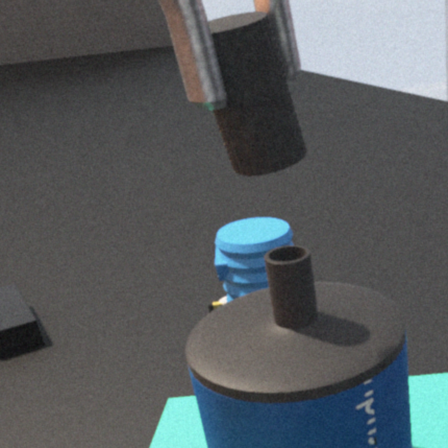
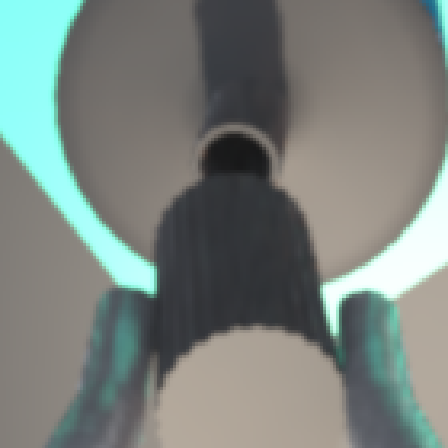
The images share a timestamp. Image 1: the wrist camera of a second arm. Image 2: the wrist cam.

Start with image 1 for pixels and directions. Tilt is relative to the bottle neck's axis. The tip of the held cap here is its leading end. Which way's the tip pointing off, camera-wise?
Away from the camera.

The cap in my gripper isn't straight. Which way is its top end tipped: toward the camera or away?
Toward the camera.

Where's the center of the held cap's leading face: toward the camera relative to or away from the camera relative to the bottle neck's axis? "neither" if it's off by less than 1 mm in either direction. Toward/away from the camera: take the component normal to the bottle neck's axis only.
toward

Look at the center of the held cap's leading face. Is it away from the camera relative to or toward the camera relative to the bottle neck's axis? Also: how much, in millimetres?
2.1 mm toward

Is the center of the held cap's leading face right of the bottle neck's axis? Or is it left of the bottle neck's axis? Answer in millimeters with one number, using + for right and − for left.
-0.9

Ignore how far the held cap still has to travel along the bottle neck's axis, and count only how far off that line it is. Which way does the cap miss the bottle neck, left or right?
left

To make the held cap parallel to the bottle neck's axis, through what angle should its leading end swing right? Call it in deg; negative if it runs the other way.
-9
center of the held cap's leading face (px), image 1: x=270, y=159
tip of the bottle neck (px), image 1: x=287, y=253
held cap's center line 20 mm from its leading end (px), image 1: x=242, y=72
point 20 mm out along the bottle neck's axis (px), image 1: x=276, y=176
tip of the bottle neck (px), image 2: x=235, y=166
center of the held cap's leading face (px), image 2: x=232, y=245
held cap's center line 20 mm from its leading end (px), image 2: x=244, y=348
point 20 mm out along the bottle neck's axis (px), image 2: x=217, y=233
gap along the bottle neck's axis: 24.6 mm
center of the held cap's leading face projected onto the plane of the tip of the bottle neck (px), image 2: x=252, y=160
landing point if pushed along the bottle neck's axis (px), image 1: x=284, y=257
